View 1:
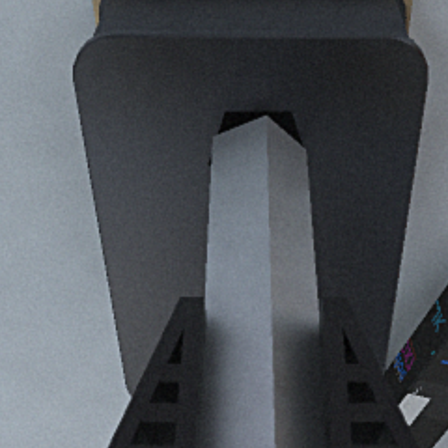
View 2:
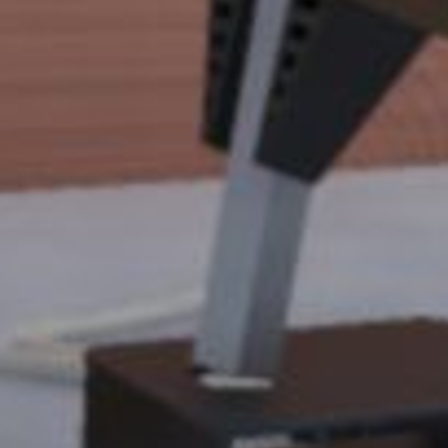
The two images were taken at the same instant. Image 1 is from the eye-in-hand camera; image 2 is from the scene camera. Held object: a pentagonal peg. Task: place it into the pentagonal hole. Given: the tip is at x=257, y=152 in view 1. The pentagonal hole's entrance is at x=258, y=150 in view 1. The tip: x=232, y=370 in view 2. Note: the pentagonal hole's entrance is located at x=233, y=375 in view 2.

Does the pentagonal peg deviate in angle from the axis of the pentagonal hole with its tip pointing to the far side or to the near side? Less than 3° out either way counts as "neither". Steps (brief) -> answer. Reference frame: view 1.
Tip at x=257, y=152
50 mm back along its center line: x=260, y=389
If it were straight, that would be at x=254, y=354
The difference has a component of 37.9 px to the far side
At about 5.2 px/mm, that's 37.9 / 5.2 = 7.3 mm
Its tail end leans asin(7.3 / 50) = 8° that way, so its tip points to the near side
Final answer: near side

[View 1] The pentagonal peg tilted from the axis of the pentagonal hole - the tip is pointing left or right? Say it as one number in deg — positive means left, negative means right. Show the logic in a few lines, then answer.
Tip at x=257, y=152
50 mm back along its center line: x=260, y=389
If it were straight, that would be at x=254, y=354
The difference has a component of 5.7 px right
At about 7.58 px/mm, that's 5.7 / 7.58 = 0.8 mm
Its tail end leans asin(0.8 / 50) = 1° that way, so its tip points left
Final answer: 1

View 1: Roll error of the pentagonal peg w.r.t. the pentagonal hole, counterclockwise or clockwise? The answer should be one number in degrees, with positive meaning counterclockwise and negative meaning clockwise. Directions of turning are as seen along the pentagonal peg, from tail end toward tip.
25

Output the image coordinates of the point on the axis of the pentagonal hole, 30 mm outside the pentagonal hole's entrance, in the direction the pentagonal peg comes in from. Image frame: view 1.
x=257, y=254

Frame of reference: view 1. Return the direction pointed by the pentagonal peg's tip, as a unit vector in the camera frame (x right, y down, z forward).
[-0.01, -0.76, 0.65]

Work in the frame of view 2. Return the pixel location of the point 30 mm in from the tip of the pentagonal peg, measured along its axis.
x=260, y=220

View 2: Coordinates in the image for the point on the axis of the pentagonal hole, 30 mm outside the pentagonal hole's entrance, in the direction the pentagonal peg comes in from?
x=242, y=225

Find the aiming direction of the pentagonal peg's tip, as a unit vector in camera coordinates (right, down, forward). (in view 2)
[-0.20, 0.96, 0.19]

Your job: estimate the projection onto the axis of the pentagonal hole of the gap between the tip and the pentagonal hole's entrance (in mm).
1.2 mm

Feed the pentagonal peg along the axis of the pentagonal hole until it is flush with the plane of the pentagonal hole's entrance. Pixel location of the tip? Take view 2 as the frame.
x=232, y=376

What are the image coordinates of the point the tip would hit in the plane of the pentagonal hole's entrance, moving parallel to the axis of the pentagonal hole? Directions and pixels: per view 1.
x=257, y=148
